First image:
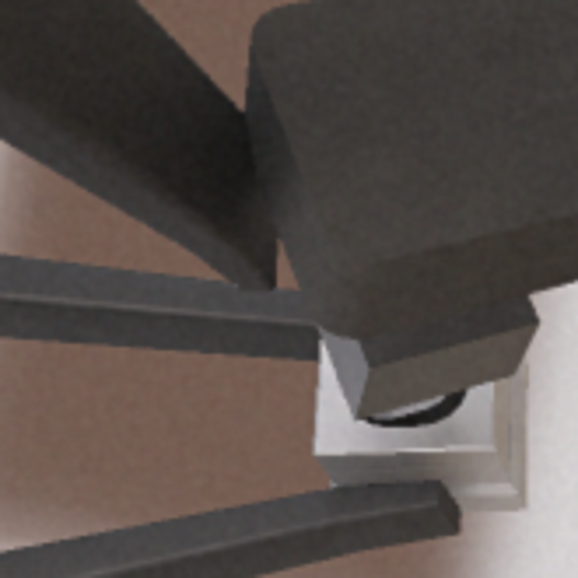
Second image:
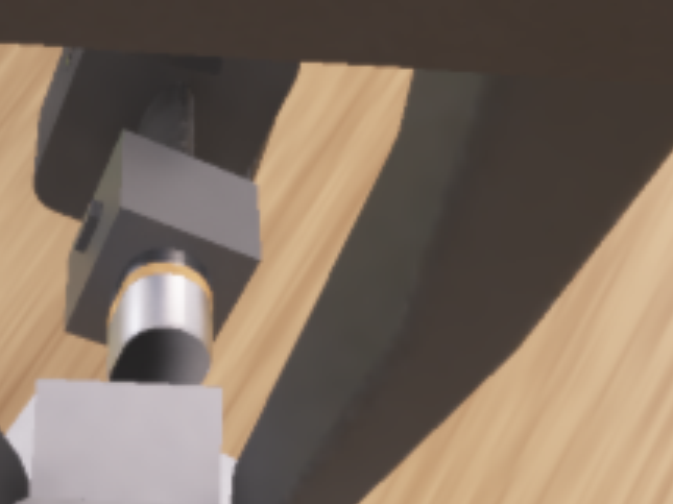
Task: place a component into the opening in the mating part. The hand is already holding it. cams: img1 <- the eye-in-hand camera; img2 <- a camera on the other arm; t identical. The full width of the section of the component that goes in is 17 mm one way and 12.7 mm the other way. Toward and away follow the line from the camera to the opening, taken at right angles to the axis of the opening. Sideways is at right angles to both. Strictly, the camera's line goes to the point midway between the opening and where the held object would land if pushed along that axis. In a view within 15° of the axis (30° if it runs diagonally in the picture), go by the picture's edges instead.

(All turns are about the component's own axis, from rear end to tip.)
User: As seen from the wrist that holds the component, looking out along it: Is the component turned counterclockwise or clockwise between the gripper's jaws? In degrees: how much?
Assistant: counterclockwise, 23°
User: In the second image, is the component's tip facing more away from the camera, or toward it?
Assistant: toward
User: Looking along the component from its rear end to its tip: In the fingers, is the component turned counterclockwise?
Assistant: yes
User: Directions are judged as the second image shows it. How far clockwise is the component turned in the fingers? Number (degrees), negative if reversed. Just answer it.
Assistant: 23
